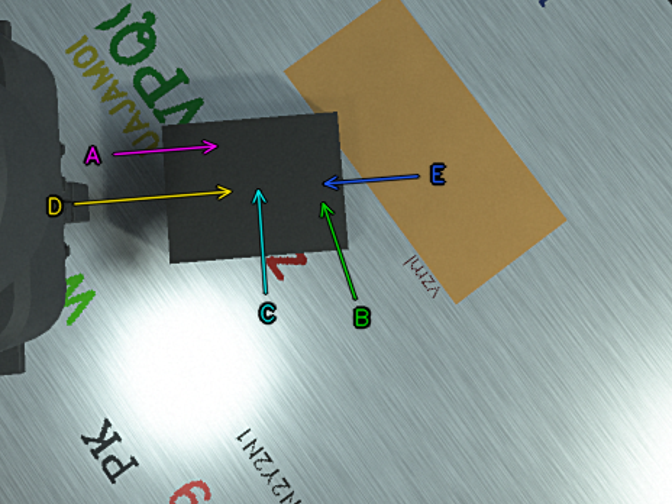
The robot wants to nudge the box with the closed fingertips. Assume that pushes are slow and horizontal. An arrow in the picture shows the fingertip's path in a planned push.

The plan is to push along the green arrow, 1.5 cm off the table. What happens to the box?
It slides, and turns counterclockwise by about 25° (seen from above).
